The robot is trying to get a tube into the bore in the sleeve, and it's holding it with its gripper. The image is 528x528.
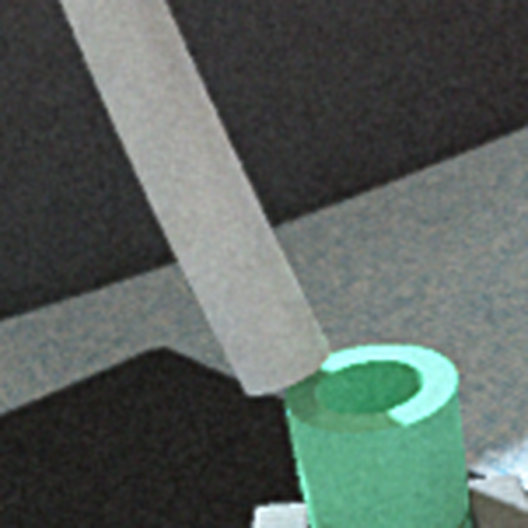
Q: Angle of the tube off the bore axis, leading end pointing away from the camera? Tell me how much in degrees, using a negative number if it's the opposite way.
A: -11

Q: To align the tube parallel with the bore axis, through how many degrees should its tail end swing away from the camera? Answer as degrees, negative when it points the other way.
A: -11

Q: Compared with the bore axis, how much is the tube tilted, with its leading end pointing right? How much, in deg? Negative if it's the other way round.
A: 16
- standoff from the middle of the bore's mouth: 2.7 mm
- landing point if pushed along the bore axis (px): (291, 384)
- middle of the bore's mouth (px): (370, 385)

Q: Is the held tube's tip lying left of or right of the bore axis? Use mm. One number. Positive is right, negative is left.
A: -12.2

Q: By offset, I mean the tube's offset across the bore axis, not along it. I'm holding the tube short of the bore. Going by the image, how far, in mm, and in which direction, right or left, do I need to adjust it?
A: 12.2 mm, right
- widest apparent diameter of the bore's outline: 110 px
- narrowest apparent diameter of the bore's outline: 53 px
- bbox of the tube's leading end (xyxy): [245, 347, 331, 394]
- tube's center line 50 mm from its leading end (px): (150, 87)
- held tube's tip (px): (288, 370)
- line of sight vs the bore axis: 60°

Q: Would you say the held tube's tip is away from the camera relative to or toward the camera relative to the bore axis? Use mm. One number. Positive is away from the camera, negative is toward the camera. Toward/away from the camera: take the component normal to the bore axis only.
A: 4.5

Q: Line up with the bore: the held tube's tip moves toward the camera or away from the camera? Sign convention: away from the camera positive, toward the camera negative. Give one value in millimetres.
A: -4.5
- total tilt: 19°
